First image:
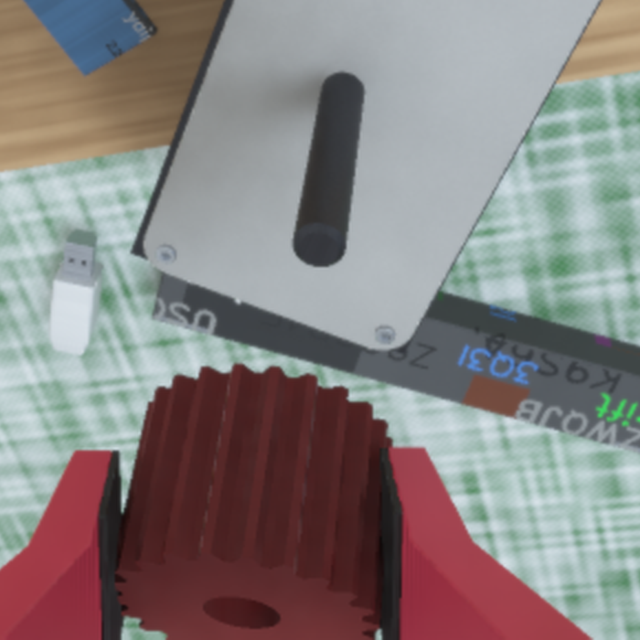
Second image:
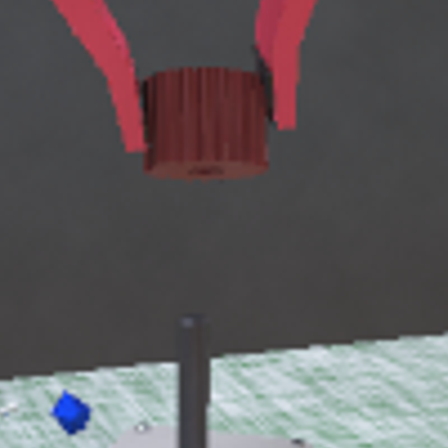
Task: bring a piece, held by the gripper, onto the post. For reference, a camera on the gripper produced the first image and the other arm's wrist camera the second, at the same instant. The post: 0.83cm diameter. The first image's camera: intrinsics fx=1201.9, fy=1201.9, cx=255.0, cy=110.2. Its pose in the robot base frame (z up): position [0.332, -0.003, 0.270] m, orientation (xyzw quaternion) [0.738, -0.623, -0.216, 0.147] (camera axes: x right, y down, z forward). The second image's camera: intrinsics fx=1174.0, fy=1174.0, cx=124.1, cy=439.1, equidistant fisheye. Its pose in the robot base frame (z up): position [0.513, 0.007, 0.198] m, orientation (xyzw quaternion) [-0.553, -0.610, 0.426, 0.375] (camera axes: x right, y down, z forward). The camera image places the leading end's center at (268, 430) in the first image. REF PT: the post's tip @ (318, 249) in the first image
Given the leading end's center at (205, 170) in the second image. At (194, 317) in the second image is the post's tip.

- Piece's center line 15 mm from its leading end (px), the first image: (251, 545)
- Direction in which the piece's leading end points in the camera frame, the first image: [0.14, -0.72, 0.68]
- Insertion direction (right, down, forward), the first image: [0.14, -0.49, 0.86]
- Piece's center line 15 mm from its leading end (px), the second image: (204, 112)
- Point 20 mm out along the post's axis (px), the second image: (194, 240)
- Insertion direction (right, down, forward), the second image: [0.01, 0.93, 0.36]
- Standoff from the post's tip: 37.4 mm
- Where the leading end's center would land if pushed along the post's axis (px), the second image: (204, 315)
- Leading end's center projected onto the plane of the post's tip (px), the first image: (299, 255)
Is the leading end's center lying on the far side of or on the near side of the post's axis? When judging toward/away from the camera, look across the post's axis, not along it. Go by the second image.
Far side
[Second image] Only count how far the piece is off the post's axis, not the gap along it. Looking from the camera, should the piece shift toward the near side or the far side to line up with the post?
Near side
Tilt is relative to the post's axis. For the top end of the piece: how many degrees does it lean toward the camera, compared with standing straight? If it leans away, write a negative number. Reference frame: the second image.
-17°
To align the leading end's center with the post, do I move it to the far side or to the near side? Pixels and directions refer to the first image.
Near side
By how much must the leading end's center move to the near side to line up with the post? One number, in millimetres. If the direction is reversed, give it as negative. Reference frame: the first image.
1.7
